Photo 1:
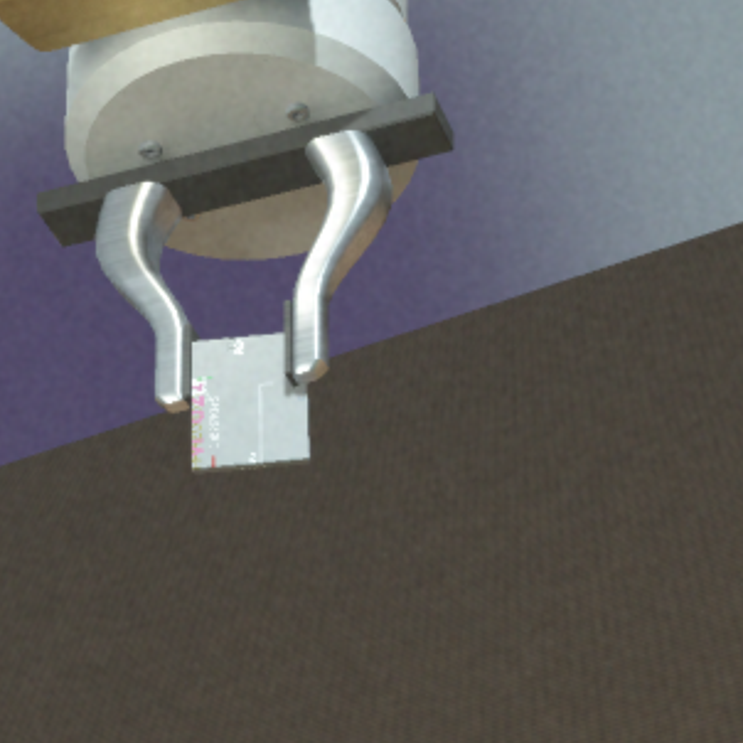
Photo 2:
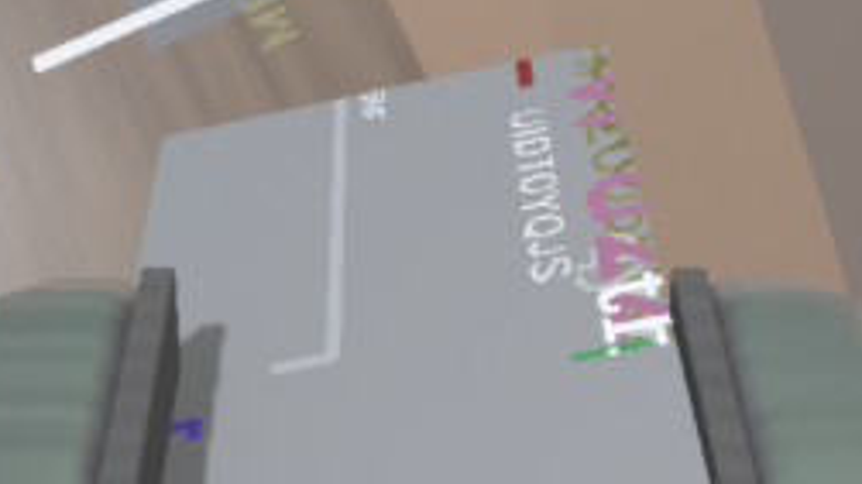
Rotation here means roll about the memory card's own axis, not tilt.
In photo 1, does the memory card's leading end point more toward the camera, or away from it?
Toward

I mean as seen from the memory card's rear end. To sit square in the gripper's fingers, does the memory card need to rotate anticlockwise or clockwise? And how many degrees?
Clockwise, 13°

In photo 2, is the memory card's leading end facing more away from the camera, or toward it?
Away
